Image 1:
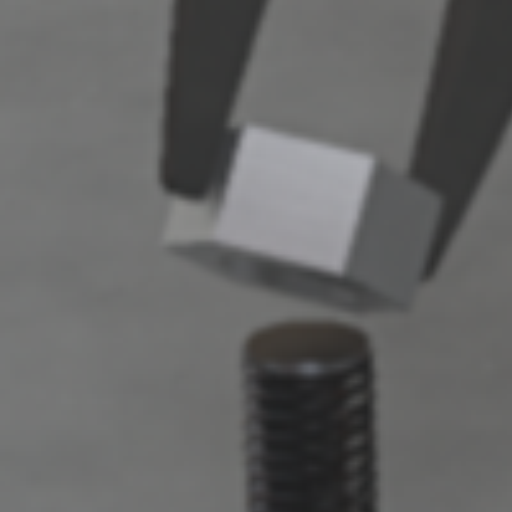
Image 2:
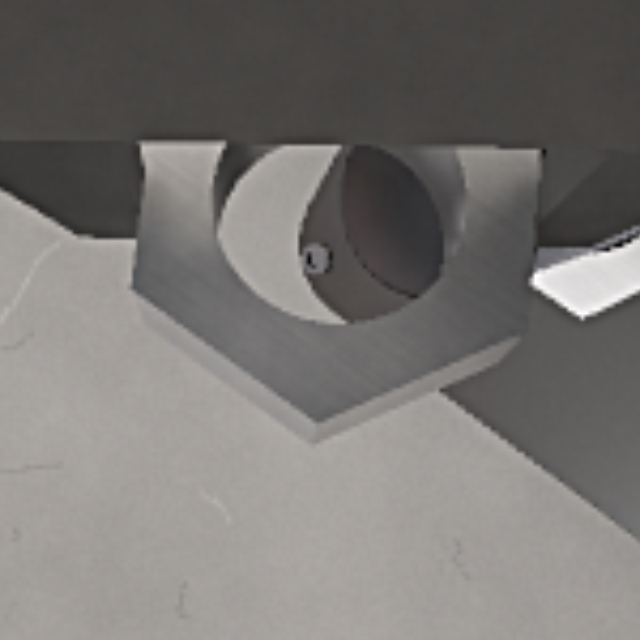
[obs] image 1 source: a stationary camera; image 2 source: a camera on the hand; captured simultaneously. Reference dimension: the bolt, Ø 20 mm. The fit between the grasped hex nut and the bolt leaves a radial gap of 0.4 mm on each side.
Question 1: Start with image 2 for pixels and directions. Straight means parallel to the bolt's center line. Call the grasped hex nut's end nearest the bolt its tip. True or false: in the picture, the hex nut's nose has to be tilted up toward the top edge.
True

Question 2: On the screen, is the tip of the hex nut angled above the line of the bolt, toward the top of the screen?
No

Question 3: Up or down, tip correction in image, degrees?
Up 12°

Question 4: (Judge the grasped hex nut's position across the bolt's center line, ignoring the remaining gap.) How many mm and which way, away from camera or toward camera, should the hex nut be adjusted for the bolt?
5.0 mm toward the camera.

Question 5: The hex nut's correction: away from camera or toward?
Toward the camera.

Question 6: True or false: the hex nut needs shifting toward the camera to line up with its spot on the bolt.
True

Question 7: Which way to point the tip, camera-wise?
Toward the camera.

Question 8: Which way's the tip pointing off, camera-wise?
Away from the camera.

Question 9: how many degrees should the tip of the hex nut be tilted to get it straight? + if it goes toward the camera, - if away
+33°

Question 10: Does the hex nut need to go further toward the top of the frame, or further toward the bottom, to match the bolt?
Further toward the top
